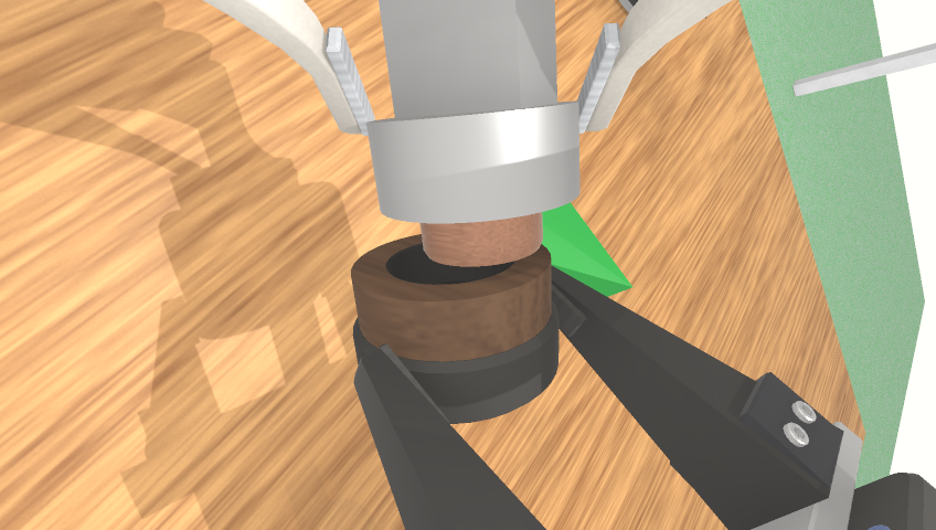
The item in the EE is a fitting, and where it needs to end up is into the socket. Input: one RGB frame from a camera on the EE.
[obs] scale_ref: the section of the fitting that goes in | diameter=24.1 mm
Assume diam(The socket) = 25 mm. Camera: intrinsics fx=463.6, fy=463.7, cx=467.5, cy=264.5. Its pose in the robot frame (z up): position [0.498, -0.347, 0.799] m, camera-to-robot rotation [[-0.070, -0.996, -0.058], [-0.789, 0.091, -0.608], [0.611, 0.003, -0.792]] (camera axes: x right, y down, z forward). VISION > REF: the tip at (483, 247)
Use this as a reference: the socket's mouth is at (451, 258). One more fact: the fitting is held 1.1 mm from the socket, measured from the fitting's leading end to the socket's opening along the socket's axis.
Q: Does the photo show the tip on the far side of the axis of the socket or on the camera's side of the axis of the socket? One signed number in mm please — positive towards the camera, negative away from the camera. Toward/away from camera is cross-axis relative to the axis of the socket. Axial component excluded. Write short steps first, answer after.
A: Tip at (483, 247), socket at (451, 258)
Gap along the axis ≈ 1.1 mm
Pushed straight in, it lands at (483, 252)
Its miss has a component of 4.1 px away from the camera
Scale that way ≈ 1.68 px/mm
Offset = 4.1 / 1.68 = 2.4 mm
Answer: -2.4

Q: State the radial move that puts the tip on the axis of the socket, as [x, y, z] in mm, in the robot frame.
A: [-0.7, 6.6, -2.1]

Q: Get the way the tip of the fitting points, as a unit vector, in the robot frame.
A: [-0.96, -0.19, -0.20]

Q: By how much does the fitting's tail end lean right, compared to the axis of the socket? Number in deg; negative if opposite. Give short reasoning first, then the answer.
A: Tip at (483, 247)
30 mm back along its center line: (469, 89)
If it were straight, that would be at (474, 88)
The difference has a component of 4.8 px left
At about 5.56 px/mm, that's 4.8 / 5.56 = 0.9 mm
Its tail end leans asin(0.9 / 30) = 2° that way, so its tip points right
Answer: -2

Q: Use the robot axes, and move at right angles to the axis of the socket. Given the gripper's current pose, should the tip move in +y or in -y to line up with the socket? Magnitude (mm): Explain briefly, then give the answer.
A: Move right ≈ -6.6 mm, along [0.00, -0.79, 0.61]
Move away from the camera ≈ -2.5 mm, along [0.30, -0.58, -0.76]
y: -6.6 × -0.79 + -2.5 × -0.58 = 6.7 mm
Answer: +y, 6.7 mm
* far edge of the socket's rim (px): (451, 239)
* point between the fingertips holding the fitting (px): (473, 126)
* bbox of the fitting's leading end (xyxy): [427, 231, 539, 266]
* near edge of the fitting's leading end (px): (486, 265)
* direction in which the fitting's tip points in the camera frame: [0.09, 0.94, 0.33]
